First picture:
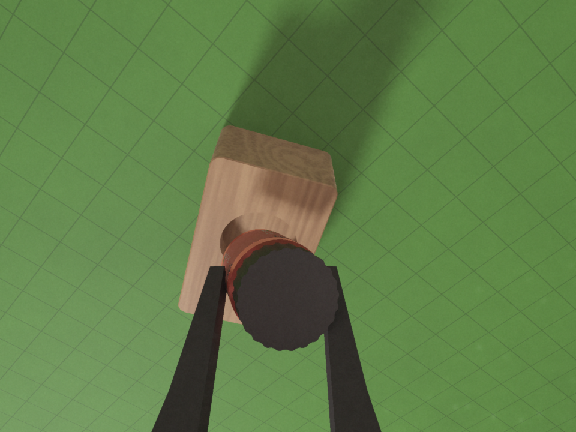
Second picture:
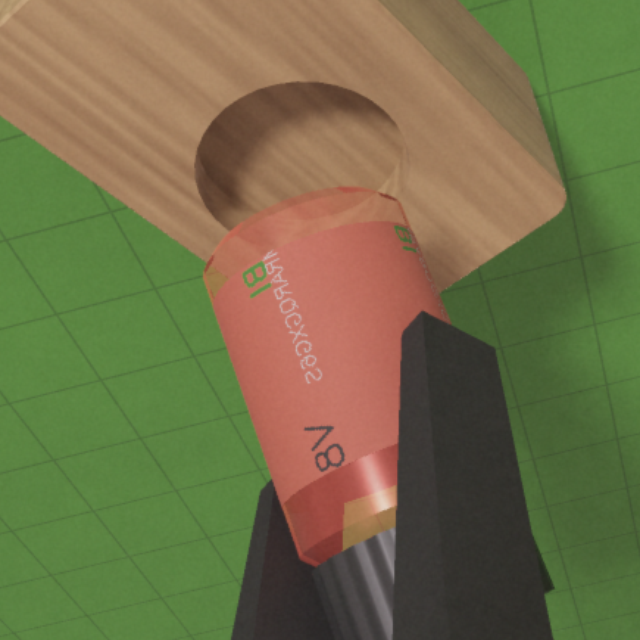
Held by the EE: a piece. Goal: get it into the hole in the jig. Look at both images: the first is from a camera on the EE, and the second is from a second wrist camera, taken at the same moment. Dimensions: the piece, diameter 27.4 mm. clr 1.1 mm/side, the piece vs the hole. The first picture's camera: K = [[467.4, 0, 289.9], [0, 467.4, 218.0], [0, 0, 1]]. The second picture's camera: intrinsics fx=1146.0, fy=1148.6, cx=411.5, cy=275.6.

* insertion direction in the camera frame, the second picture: [-0.11, -0.68, 0.72]
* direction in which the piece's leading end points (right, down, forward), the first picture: [-0.20, -0.06, 0.98]
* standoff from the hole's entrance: 12.3 mm

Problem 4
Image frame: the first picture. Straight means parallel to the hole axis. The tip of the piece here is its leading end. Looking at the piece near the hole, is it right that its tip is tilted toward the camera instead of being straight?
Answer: No
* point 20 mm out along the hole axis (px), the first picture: (255, 278)
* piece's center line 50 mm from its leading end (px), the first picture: (286, 297)
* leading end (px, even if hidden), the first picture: (259, 266)
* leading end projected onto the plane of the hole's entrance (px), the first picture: (261, 246)
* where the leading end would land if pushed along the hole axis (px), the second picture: (296, 175)

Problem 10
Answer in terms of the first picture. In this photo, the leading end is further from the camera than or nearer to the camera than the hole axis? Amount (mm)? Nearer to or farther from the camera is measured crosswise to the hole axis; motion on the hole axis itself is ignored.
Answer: further, 0.4 mm
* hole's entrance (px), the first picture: (258, 245)

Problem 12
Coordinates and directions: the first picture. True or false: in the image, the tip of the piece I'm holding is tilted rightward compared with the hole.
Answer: False
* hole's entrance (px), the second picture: (303, 172)

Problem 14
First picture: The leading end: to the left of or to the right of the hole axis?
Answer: right

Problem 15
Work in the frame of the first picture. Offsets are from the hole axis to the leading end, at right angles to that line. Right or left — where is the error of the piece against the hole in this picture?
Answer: Right
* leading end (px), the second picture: (300, 233)
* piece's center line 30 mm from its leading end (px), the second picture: (381, 446)

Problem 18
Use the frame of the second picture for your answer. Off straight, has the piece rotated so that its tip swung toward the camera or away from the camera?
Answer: Toward the camera
